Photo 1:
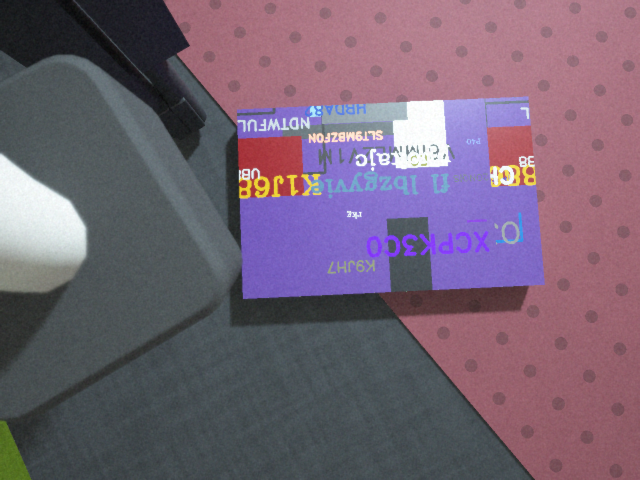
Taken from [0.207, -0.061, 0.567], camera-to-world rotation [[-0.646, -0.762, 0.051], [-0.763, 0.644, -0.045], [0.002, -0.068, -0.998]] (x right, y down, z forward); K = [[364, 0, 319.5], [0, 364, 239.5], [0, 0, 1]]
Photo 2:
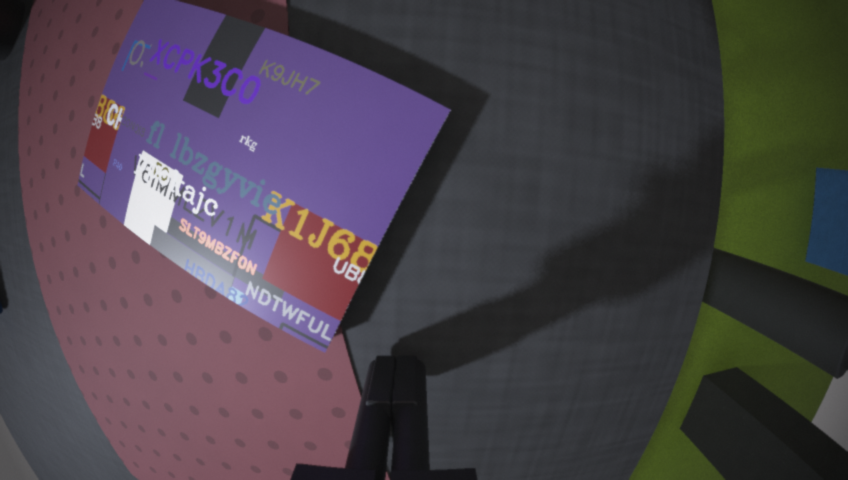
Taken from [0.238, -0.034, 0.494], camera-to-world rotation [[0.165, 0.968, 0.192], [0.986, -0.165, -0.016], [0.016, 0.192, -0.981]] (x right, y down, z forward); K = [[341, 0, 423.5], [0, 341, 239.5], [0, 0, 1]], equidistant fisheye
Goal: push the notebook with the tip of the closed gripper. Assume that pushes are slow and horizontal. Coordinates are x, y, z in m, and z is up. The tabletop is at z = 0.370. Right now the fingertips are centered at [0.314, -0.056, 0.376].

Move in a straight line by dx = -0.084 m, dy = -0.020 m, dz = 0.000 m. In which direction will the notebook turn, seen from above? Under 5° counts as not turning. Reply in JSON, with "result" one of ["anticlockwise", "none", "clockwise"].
{"result": "anticlockwise"}

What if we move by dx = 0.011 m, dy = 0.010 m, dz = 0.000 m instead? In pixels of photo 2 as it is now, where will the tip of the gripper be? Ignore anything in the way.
[427, 391]
